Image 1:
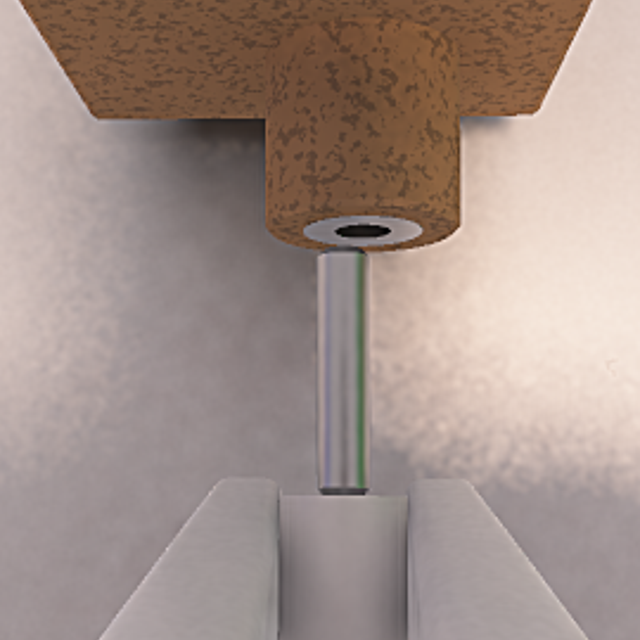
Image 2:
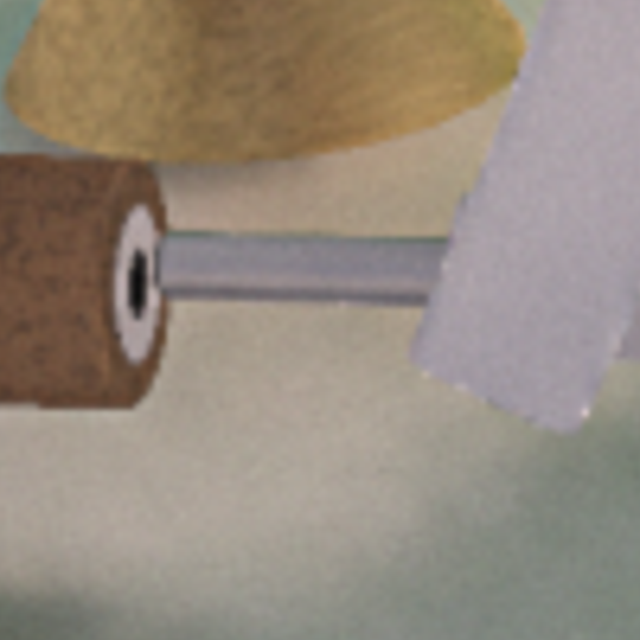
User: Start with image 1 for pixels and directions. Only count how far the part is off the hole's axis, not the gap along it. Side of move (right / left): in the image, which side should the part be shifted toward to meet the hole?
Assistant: Right

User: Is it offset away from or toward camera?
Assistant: Toward
